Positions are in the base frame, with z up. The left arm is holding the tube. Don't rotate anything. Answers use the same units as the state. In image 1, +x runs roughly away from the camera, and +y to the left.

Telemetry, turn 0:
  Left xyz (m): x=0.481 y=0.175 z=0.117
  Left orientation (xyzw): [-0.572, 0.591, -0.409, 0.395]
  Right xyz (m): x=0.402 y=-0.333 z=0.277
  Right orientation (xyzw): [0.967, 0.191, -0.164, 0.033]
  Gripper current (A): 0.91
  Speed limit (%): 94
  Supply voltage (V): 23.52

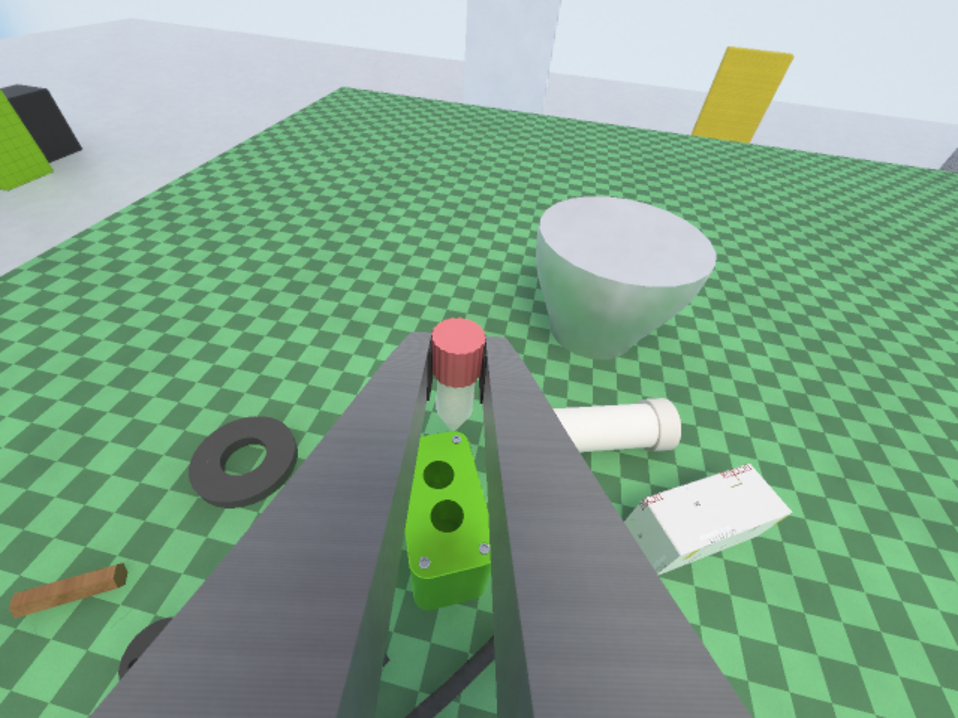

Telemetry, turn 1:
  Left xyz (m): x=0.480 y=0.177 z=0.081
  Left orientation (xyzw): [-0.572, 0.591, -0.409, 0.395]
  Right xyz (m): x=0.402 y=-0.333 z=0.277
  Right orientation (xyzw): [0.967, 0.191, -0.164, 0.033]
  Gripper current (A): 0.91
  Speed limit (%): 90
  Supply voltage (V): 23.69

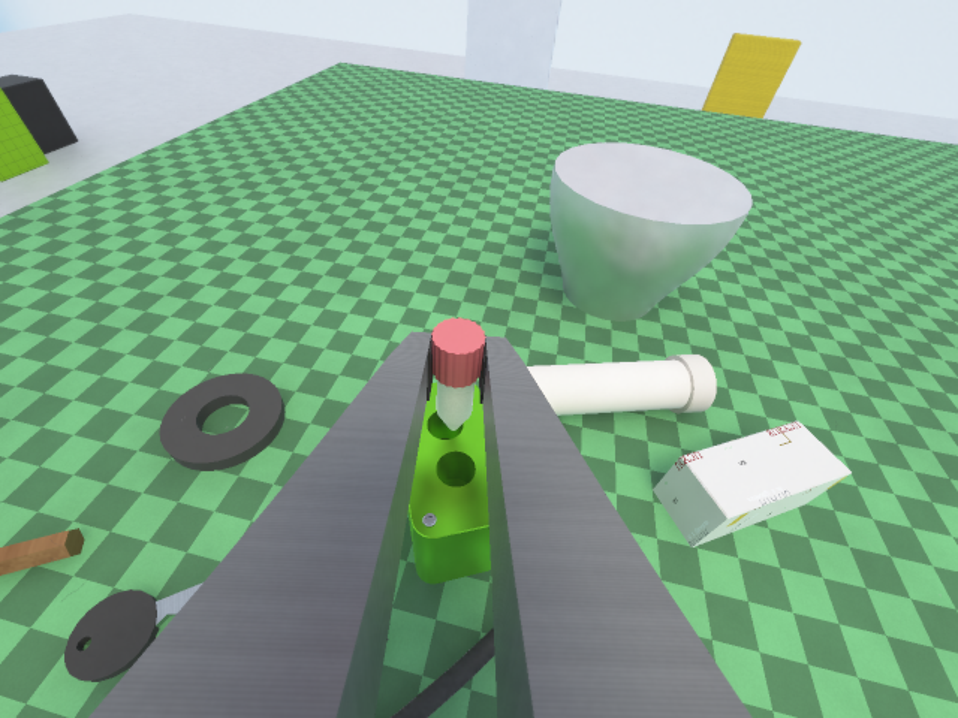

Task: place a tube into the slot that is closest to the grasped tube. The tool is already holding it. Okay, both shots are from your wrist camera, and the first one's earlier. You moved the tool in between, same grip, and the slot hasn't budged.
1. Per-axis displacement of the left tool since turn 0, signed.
x=-0.001 y=0.002 z=-0.036

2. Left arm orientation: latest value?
[-0.572, 0.591, -0.409, 0.395]
